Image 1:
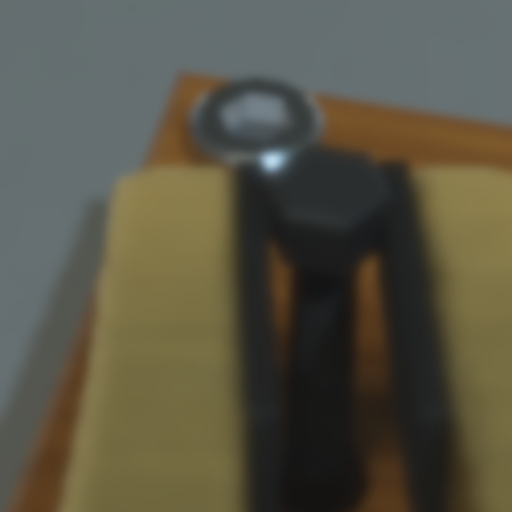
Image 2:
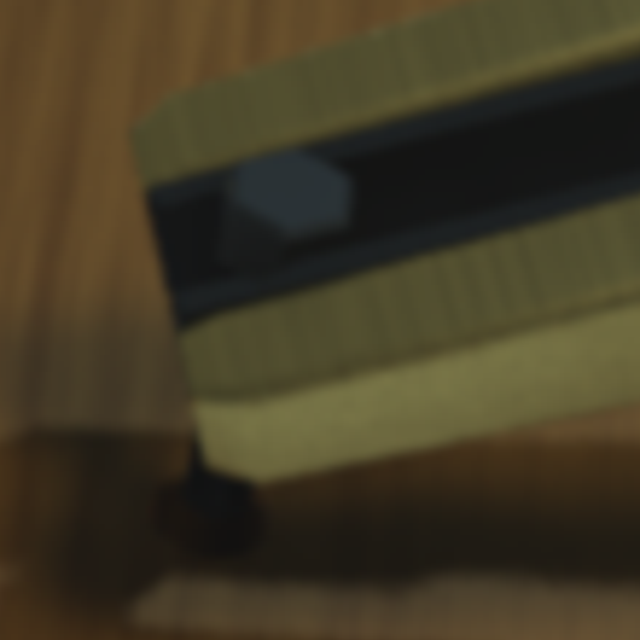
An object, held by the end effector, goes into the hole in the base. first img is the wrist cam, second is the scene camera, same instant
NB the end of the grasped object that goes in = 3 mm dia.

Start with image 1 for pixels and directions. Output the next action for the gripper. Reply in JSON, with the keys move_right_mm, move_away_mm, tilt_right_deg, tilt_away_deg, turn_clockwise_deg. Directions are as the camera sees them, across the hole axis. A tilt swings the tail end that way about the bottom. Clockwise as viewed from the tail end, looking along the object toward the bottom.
{"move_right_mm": 0.0, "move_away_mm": 0.0, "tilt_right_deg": 0, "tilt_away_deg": 0, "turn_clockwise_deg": 0}
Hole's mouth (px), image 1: (318, 477)
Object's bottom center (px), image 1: (318, 460)
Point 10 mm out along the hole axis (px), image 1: (323, 317)
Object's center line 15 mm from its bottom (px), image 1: (326, 211)
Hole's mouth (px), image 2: (210, 514)
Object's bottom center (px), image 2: (216, 495)
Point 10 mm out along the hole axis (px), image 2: (254, 337)
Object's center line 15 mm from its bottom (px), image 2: (283, 222)
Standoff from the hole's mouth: 1.1 mm
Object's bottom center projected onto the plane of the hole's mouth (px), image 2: (211, 514)
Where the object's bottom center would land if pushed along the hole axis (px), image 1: (317, 477)
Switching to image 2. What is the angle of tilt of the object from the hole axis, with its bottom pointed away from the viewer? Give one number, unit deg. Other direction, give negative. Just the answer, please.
0
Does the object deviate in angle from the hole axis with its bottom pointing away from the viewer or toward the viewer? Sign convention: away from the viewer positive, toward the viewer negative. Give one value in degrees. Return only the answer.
0
